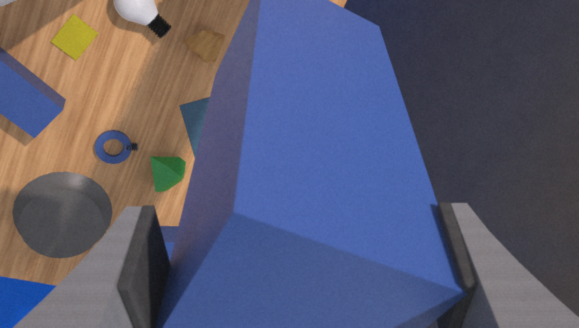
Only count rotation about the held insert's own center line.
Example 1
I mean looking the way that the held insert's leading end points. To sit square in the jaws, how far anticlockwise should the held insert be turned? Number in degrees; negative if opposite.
27.8
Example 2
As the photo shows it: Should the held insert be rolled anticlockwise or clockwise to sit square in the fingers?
Anticlockwise
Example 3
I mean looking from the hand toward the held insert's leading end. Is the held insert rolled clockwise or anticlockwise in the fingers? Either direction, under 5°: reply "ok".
Clockwise
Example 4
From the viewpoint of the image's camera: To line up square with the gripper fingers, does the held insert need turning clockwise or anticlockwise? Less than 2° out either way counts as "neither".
Anticlockwise
